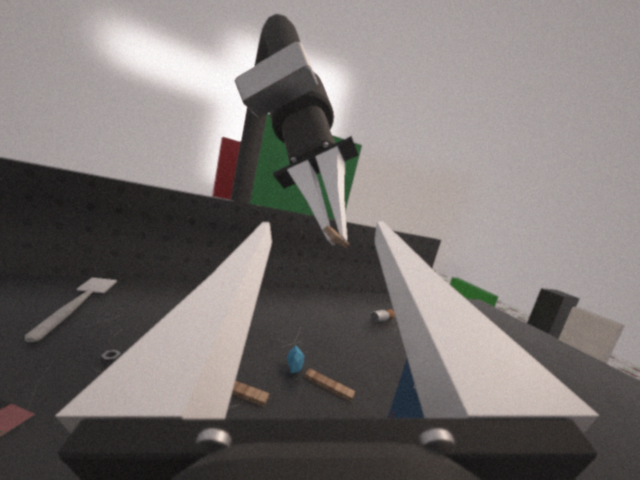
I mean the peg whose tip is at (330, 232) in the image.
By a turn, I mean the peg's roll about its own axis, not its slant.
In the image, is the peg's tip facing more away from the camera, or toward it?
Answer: Toward
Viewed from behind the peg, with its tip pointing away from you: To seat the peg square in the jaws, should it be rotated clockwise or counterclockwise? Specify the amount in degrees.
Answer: Counterclockwise, 23 deg
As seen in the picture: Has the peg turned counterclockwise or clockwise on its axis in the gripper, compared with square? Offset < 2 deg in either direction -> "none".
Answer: Counterclockwise
